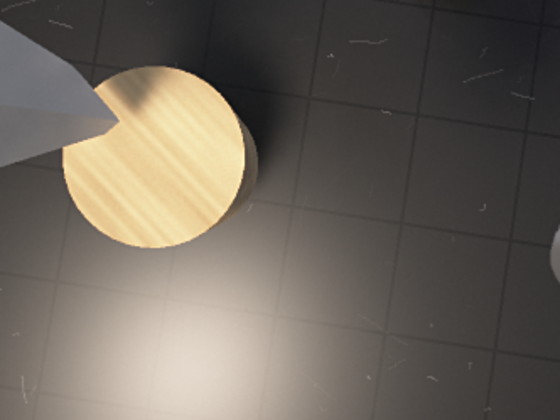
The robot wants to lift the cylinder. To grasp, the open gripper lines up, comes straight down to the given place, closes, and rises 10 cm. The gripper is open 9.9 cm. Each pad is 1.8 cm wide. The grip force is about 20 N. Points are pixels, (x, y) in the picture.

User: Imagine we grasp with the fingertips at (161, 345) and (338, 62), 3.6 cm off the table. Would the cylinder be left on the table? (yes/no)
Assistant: yes
